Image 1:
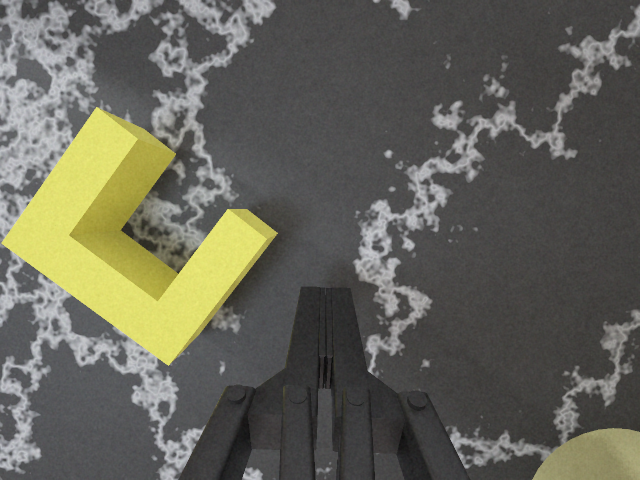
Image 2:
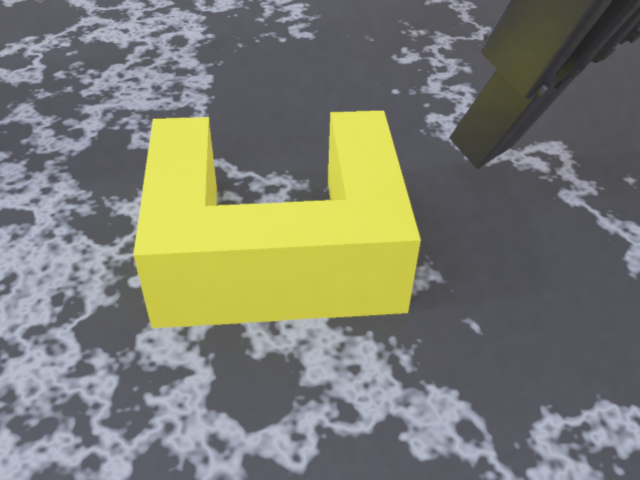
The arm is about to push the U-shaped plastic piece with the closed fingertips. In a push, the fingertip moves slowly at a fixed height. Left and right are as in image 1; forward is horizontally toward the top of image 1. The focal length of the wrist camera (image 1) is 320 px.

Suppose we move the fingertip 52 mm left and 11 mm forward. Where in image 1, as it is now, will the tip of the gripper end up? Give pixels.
(192, 274)

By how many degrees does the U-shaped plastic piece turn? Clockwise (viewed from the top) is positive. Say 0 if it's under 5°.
0

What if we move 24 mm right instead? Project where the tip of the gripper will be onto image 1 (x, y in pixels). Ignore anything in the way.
(386, 302)

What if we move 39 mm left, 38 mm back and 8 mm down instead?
(235, 383)
